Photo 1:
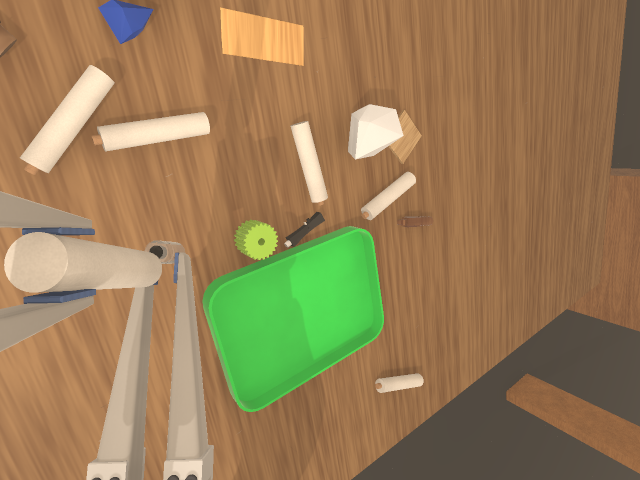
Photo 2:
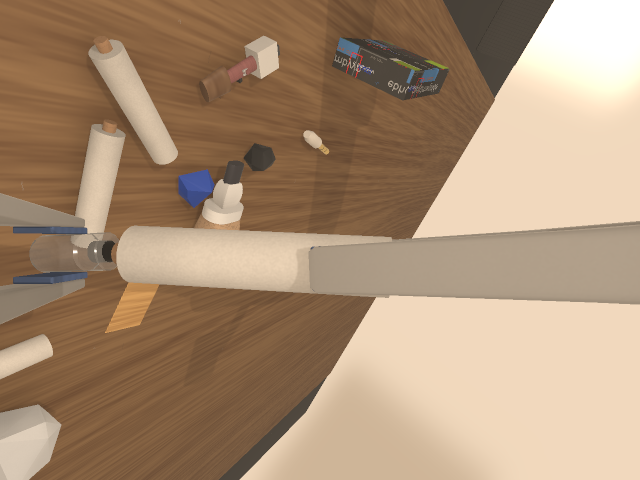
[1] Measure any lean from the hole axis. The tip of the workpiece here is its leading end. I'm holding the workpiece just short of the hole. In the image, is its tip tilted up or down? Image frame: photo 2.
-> Up
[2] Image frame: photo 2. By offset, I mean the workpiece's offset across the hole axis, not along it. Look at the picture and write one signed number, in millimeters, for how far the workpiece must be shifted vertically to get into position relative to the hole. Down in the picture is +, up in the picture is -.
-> -0.6 mm
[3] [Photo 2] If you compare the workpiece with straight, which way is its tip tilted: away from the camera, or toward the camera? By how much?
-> Toward the camera, 3 degrees
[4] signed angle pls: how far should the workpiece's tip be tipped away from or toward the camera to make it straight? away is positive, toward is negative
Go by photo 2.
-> +3°
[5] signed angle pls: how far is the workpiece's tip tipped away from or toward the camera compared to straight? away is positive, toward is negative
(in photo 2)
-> -3°
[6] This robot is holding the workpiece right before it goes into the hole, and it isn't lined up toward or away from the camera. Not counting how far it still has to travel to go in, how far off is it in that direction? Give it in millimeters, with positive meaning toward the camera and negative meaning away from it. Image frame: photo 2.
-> +8.2 mm
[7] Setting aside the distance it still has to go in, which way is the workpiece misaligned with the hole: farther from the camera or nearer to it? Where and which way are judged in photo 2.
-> Nearer
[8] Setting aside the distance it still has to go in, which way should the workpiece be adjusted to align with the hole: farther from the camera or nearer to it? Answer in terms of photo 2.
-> Farther
